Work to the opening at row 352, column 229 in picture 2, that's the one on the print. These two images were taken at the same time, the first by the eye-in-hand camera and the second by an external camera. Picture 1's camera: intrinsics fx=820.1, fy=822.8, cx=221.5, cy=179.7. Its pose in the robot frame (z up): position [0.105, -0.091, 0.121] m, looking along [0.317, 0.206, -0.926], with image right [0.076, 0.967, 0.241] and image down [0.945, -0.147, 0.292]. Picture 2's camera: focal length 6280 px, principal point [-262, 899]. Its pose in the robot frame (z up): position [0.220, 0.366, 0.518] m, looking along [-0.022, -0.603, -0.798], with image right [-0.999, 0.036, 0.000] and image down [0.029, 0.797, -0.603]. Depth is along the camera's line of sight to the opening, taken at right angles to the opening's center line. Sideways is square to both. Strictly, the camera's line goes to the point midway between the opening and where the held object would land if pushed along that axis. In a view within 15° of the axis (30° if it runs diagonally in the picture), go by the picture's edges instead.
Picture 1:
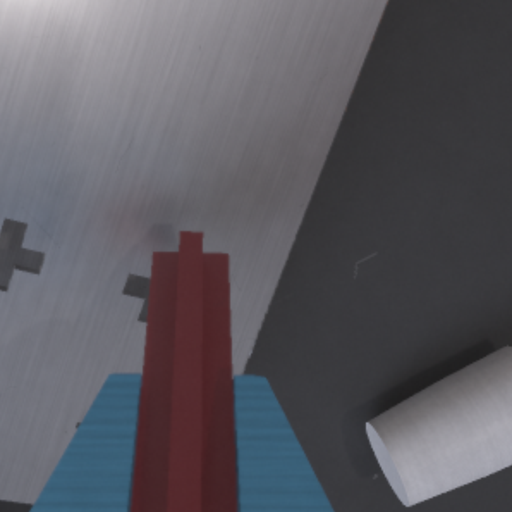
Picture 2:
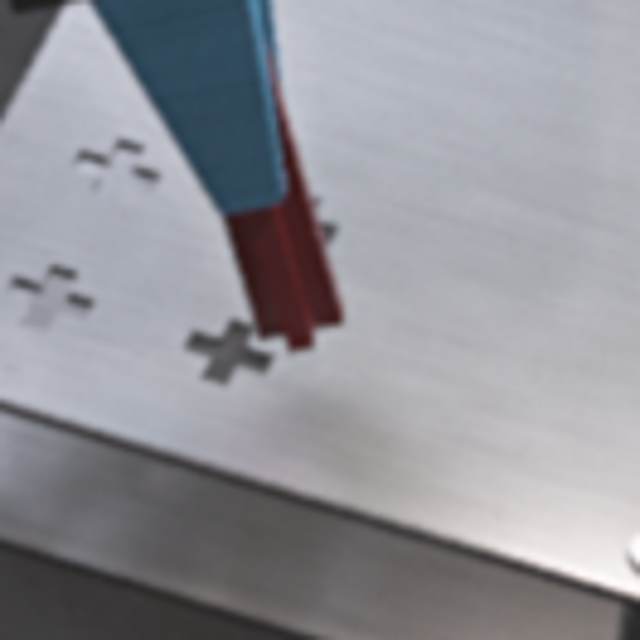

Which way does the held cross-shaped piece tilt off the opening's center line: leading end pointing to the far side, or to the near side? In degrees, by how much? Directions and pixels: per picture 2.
Near side, 12°
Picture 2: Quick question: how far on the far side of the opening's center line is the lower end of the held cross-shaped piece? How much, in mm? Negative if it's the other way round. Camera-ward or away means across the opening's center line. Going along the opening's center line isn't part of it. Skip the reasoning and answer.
-2.2
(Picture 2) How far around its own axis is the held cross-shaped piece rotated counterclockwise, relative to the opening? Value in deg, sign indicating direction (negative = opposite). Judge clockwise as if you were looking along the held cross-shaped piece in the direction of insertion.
20
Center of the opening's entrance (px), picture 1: [159, 291]
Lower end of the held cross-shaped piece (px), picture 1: [190, 261]
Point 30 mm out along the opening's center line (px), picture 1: [211, 419]
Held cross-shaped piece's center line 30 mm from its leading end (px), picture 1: [184, 475]
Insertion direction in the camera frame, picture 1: [-0.24, -0.29, 0.93]
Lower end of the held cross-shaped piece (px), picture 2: [302, 325]
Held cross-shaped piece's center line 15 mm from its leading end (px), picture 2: [267, 210]
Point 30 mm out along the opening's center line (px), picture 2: [247, 155]
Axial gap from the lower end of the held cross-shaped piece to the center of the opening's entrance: 7.5 mm
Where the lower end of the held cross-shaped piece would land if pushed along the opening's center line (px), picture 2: [297, 373]
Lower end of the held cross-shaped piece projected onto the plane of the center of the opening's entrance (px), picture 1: [178, 238]
